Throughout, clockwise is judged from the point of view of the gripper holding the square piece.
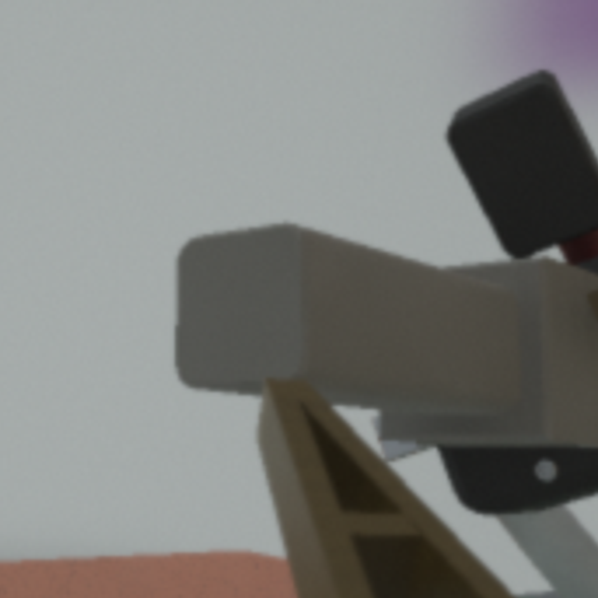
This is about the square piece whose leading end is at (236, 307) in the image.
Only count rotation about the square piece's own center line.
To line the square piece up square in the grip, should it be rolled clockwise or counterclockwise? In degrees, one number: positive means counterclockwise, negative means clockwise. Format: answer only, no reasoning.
-19
